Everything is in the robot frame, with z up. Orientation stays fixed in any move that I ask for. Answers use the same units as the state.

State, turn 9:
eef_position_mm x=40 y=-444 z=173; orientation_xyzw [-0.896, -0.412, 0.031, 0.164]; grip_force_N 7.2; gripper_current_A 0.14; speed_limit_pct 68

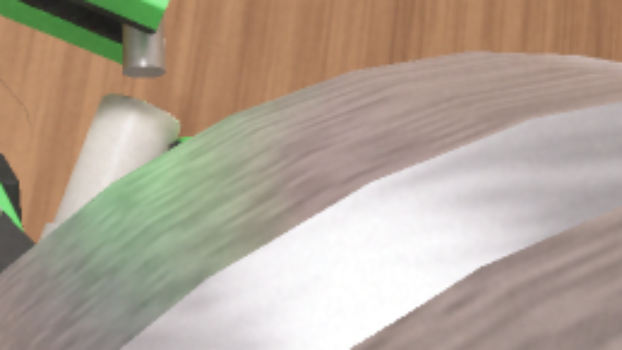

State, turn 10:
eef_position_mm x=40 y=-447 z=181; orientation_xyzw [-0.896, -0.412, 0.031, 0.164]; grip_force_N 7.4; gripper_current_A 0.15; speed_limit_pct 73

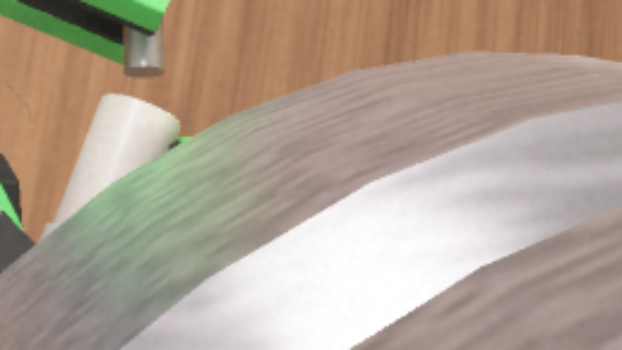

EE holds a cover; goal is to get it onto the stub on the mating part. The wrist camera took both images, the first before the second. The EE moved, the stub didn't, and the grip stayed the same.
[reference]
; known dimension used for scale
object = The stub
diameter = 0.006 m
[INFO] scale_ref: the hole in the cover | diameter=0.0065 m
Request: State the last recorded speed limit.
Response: 73%
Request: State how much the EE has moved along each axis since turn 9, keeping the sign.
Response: x=0 y=-3 z=8
